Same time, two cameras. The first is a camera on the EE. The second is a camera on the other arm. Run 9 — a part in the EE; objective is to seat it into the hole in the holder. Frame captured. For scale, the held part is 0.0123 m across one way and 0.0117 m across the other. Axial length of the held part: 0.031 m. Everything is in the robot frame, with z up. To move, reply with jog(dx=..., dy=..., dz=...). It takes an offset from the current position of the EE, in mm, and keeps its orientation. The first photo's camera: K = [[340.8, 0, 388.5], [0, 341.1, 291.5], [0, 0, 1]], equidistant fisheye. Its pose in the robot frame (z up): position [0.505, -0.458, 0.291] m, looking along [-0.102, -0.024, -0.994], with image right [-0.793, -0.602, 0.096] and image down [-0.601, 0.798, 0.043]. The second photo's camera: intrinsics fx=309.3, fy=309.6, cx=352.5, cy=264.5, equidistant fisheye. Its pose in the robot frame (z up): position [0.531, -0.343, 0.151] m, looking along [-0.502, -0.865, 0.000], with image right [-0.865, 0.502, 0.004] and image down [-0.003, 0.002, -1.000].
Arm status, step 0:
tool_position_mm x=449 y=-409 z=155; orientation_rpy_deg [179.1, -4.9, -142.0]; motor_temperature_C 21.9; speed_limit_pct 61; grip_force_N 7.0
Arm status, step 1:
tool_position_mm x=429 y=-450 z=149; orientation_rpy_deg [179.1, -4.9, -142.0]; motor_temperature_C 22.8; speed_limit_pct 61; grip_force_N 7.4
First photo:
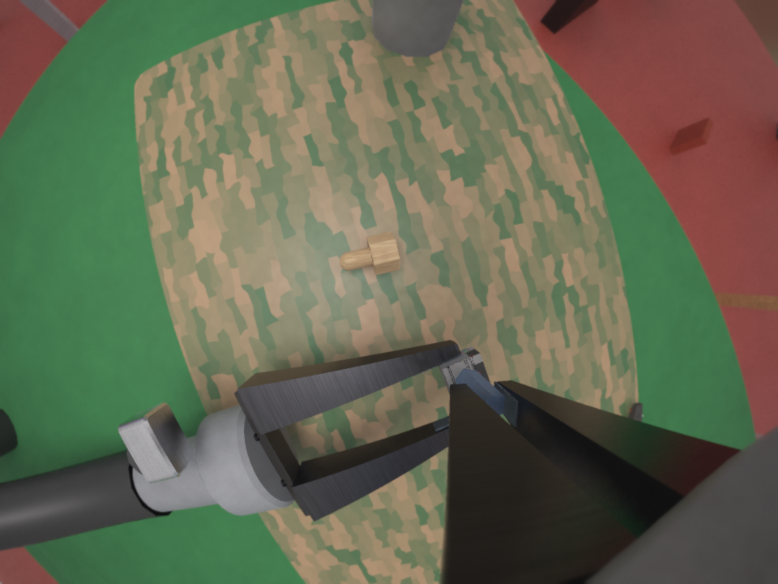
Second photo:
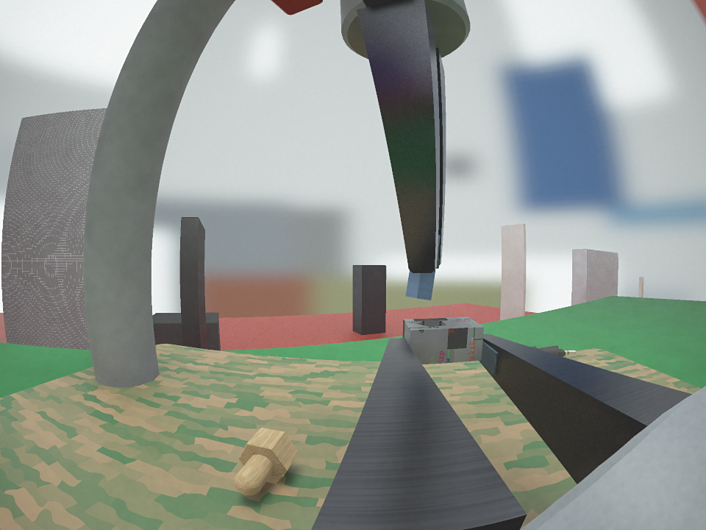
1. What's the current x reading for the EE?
429
